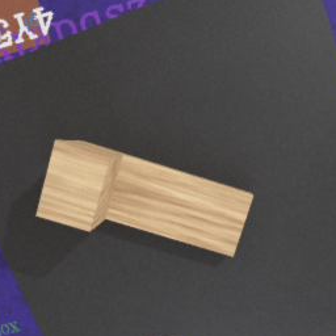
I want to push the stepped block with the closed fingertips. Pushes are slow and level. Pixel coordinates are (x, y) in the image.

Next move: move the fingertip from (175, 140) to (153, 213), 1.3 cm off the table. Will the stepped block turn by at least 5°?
Yes
